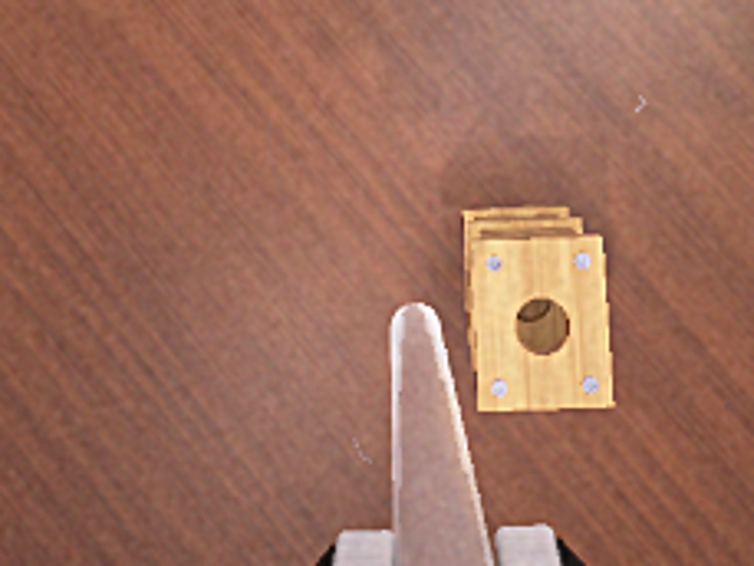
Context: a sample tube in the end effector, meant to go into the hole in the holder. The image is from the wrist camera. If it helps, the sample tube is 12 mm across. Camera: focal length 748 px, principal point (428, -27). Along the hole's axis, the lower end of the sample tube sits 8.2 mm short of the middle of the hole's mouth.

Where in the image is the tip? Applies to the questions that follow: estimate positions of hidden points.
(415, 328)

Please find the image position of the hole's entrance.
(542, 326)

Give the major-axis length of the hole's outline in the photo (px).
58 px

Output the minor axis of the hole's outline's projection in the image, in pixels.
55 px

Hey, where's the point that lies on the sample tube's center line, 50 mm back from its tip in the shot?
(426, 419)

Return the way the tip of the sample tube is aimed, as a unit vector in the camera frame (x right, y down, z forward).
[-0.06, 0.15, 0.99]

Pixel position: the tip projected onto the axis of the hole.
(547, 337)

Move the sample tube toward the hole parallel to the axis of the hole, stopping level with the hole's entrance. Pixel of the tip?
(415, 317)

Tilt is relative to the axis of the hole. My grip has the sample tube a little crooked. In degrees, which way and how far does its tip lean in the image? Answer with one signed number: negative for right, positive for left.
3°

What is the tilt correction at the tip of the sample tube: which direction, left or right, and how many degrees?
Right, 3°

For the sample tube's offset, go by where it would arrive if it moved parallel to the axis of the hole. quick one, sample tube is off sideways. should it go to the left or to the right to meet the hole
to the right

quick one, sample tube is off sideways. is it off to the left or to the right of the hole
to the left

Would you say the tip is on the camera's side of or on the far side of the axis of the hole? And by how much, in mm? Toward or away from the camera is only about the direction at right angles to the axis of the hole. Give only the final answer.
camera's side, 8 mm

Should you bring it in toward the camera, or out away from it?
Out away from it
